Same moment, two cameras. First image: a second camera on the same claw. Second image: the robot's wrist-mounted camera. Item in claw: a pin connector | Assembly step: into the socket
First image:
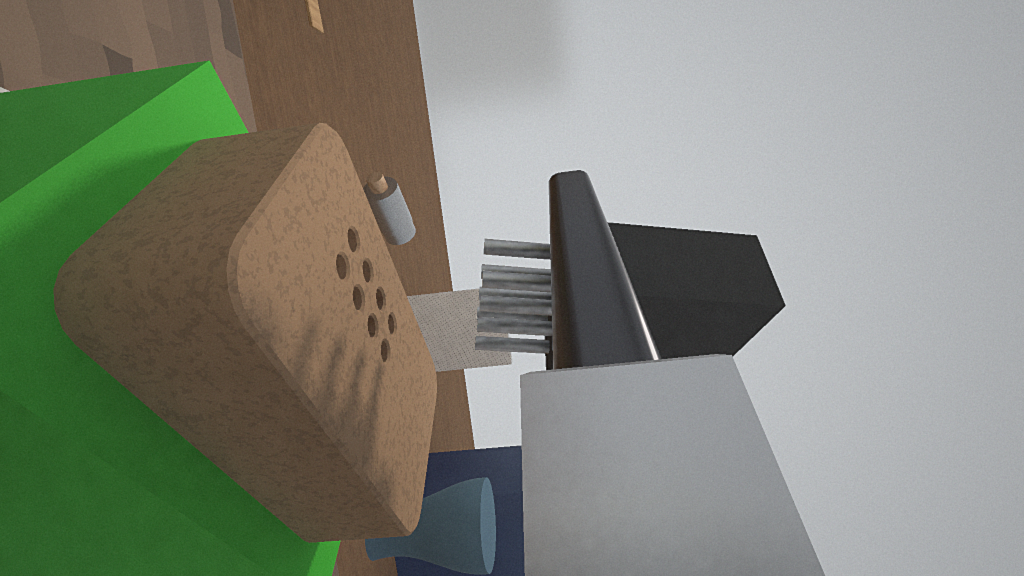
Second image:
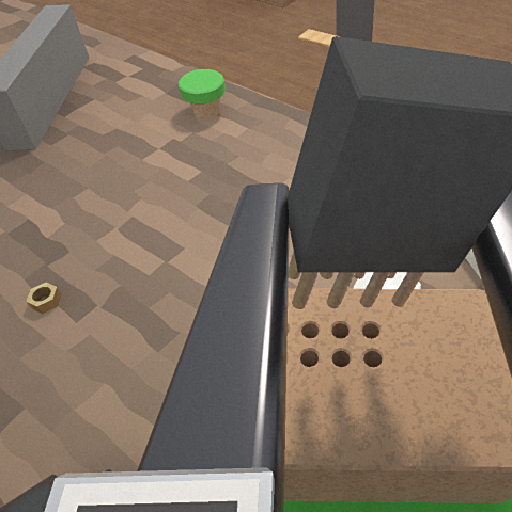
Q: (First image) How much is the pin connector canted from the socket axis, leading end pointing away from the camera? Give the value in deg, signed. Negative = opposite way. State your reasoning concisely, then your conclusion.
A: If it were straight, the pin connector would be seen about 81° from end-on
It's seen about 92° from end-on
Its rear end leans 92 - 81 = 11° away from the camera, so its leading end points towards the camera
Answer: -11
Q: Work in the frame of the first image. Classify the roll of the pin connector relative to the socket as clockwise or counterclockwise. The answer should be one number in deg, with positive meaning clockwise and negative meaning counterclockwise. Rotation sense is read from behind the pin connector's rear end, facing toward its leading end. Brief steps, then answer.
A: Across its leading end, its midline runs from (478, 319) to (480, 277)
Matched to the socket, that would run from (478, 316) to (480, 281)
So it's rolled about 12° counterclockwise
Answer: -12
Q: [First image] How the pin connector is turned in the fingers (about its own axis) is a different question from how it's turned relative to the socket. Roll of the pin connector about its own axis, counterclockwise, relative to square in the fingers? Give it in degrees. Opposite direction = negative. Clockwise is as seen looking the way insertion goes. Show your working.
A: Across its leading end, its midline runs from (478, 319) to (480, 277)
Square in the fingers, that would run from (478, 317) to (480, 280)
So it's rolled about 10° counterclockwise
Answer: +10
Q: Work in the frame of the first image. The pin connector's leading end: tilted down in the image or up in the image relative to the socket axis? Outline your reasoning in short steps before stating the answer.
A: Leading end at (479, 298)
30 mm back along its center line: (692, 312)
If it were straight, that would be at (708, 273)
The difference has a component of 39.3 px down in the image
At about 7.42 px/mm, that's 39.3 / 7.42 = 5.3 mm
Its rear end leans asin(5.3 / 30) = 10° that way, so its leading end points up in the image
Answer: up
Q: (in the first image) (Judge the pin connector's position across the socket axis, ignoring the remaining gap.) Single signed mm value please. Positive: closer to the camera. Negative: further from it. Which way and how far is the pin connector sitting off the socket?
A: -3.0
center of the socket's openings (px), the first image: (370, 298)
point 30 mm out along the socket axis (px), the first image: (602, 273)
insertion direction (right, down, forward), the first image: [-0.99, 0.11, 0.08]
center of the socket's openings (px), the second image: (325, 343)
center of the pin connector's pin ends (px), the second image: (346, 287)
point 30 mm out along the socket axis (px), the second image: (323, 216)
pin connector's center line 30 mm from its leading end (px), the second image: (423, 122)
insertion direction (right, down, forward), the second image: [0.02, 0.72, 0.70]
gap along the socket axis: 13.7 mm
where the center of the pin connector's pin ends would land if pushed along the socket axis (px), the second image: (344, 336)
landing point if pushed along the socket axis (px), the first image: (380, 308)
